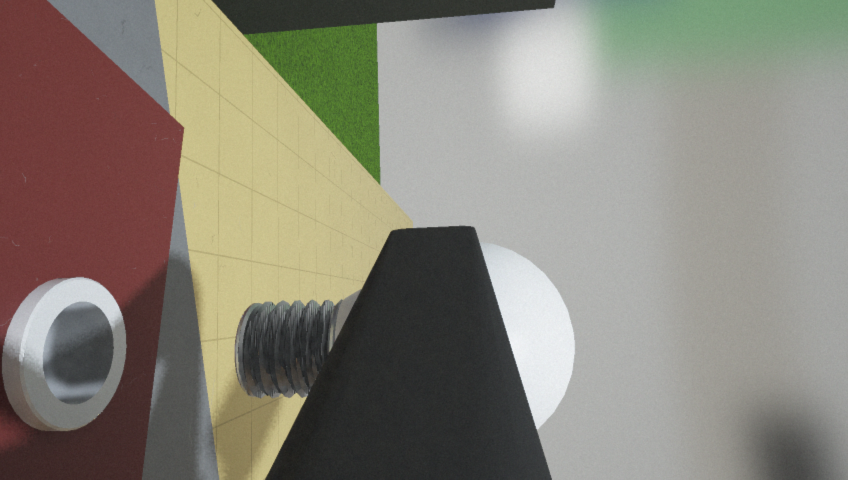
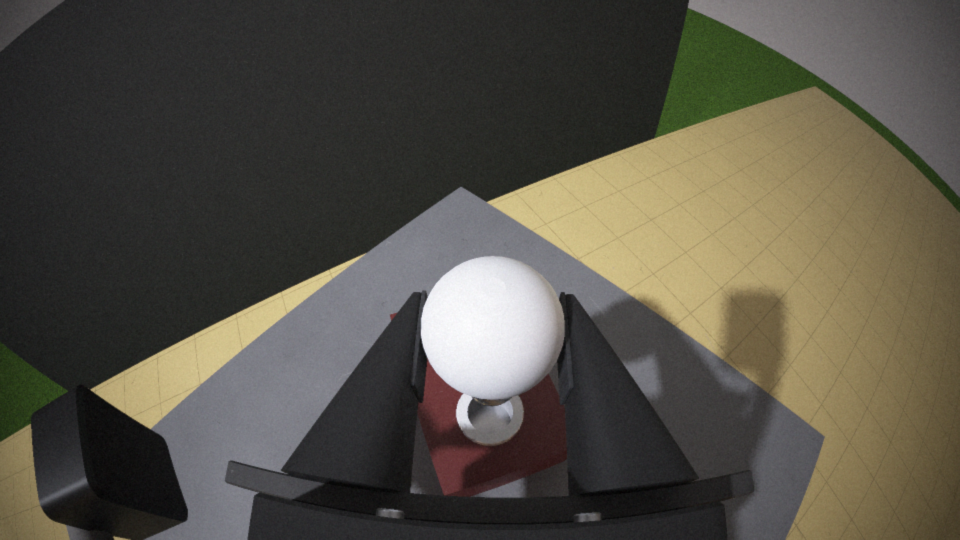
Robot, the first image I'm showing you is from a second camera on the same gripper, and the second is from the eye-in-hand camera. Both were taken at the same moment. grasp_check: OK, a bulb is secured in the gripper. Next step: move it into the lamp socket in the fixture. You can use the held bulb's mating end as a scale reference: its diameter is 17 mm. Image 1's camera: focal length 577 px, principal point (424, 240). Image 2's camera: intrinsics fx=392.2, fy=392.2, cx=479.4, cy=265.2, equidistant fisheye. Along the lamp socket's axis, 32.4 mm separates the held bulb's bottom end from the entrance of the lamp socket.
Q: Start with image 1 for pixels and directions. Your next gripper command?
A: It's lined up and straight, so push it straight in.
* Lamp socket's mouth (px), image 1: (81, 352)
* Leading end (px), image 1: (253, 349)
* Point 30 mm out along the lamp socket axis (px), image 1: (239, 348)
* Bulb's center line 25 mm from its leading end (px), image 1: (392, 345)
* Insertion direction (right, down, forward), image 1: [-0.99, 0.04, 0.11]
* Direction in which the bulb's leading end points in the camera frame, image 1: [-0.99, 0.04, 0.11]
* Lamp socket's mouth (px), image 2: (490, 411)
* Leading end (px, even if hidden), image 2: (491, 383)
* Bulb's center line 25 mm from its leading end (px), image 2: (492, 350)
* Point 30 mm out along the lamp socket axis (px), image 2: (490, 385)
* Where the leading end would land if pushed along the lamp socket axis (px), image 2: (491, 411)
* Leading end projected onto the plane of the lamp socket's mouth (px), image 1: (82, 353)
